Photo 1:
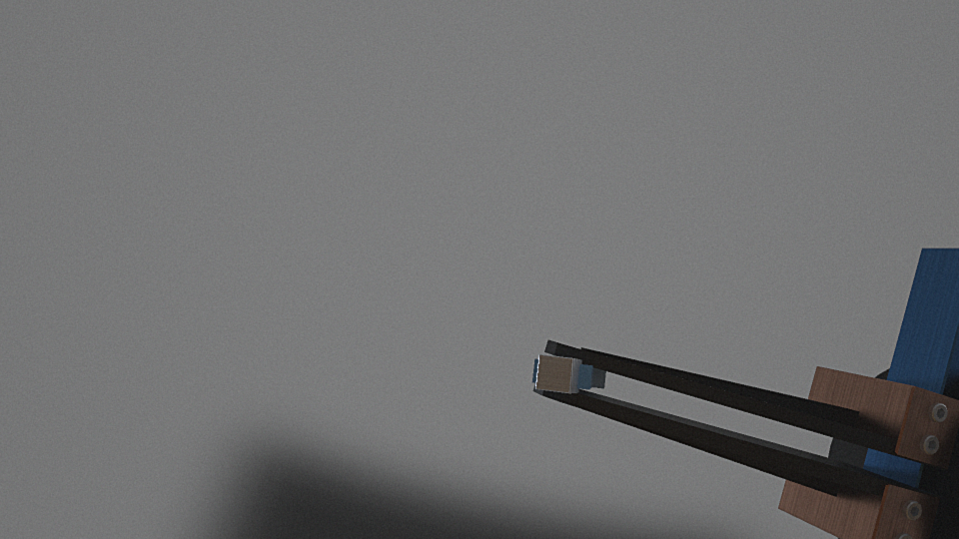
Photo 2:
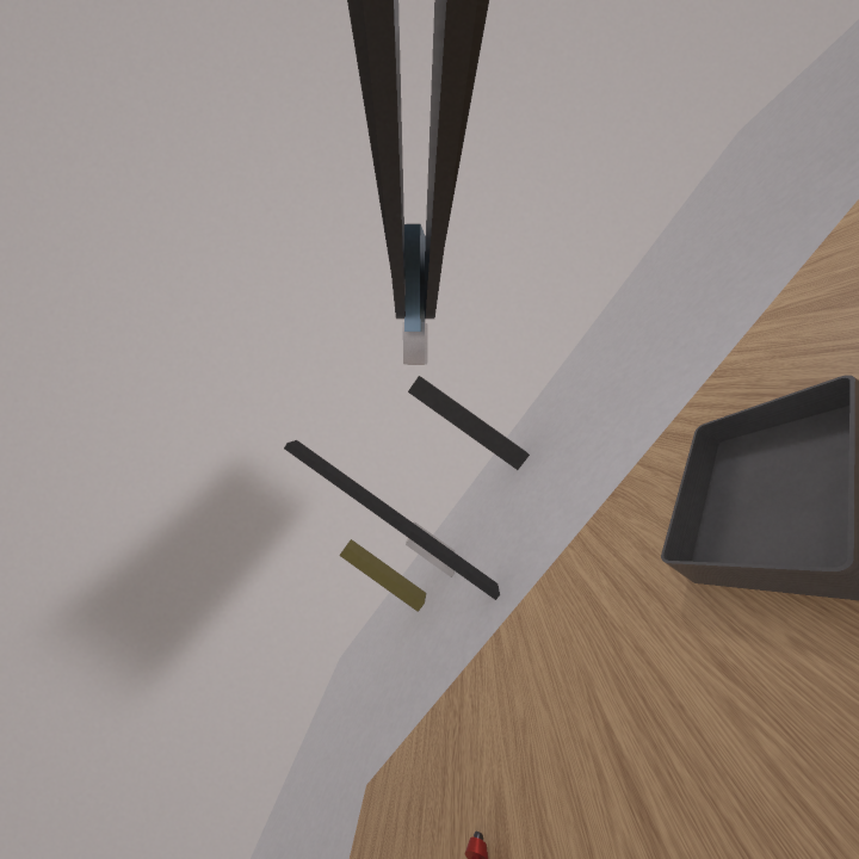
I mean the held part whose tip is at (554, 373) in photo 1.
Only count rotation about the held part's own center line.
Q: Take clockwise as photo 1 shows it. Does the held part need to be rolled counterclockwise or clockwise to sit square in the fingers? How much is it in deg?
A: clockwise, 10 degrees
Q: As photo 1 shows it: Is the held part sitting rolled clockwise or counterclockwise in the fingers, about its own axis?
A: counterclockwise
